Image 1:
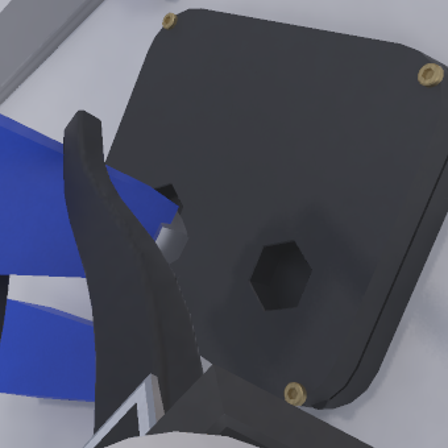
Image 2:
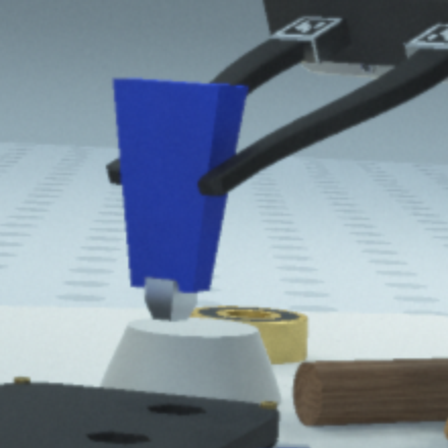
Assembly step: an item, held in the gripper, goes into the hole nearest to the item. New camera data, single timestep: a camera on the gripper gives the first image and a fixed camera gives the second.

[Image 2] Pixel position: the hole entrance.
[176, 409]
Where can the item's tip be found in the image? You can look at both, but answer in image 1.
[171, 239]
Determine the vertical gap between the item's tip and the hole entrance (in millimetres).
26 mm
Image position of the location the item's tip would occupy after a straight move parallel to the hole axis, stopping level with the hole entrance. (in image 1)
[249, 260]
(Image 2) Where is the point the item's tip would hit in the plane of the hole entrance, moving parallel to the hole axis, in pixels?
[165, 415]
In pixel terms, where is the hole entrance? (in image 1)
[278, 275]
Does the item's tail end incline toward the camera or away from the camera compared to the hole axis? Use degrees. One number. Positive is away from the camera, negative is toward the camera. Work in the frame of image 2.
+1
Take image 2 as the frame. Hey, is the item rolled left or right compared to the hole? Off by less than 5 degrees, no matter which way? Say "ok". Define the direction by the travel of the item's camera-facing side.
Left
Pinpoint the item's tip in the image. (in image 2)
[168, 318]
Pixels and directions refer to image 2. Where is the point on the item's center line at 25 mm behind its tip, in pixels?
[173, 224]
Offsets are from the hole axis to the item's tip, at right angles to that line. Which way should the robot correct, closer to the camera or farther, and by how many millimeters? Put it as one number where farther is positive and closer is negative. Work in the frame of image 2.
+9 mm
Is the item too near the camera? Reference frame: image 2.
Yes
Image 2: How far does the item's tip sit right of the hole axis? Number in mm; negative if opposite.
-3
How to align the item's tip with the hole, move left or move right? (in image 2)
Right
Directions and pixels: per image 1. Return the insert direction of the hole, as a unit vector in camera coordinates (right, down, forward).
[0.82, 0.24, 0.51]
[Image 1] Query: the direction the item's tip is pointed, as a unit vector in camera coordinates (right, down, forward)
[0.81, 0.23, 0.53]
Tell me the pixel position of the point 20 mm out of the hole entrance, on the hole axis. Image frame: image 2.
[179, 336]
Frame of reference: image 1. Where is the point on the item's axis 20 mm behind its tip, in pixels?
[105, 221]
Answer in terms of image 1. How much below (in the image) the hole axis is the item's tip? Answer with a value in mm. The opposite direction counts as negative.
-2
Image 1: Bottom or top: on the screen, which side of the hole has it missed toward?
top
